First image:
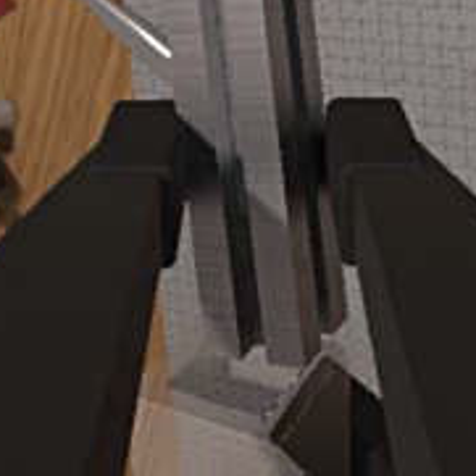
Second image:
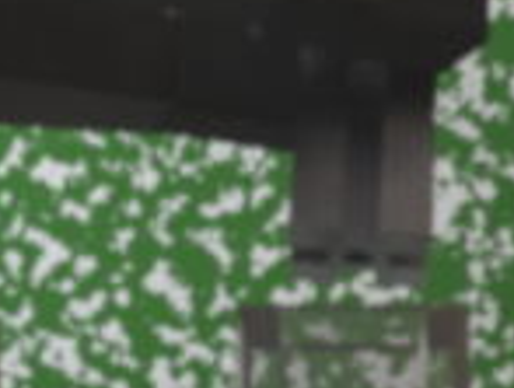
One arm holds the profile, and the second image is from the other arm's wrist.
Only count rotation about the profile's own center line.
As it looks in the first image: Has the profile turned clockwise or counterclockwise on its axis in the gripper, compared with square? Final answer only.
clockwise
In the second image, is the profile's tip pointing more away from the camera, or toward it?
toward
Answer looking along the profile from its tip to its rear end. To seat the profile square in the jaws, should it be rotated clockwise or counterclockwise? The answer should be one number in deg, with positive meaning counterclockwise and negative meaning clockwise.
-28
